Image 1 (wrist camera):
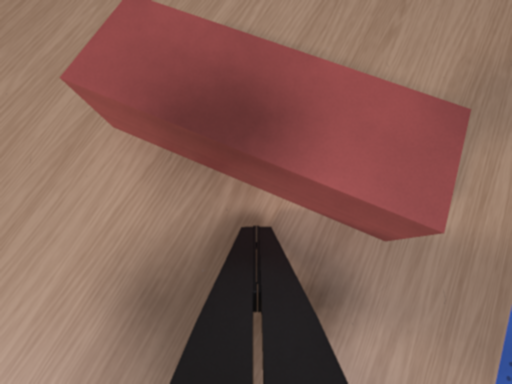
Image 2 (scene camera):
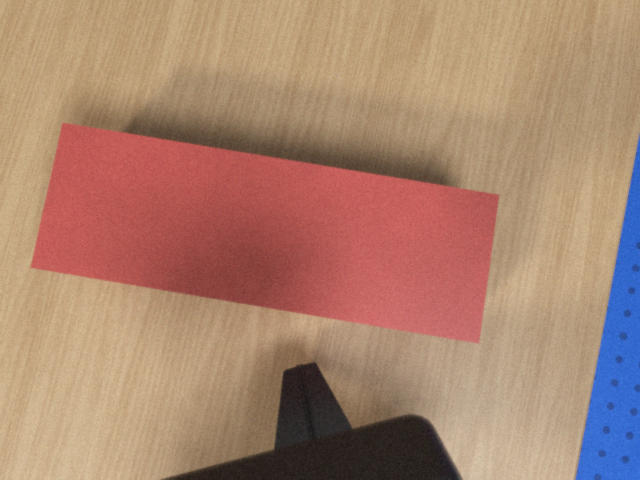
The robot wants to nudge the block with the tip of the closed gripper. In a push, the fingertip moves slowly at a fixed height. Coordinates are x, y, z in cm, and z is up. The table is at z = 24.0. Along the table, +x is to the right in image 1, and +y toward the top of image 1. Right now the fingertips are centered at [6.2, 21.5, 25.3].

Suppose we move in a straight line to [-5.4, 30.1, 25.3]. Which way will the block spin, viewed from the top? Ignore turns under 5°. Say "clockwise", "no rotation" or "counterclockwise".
no rotation
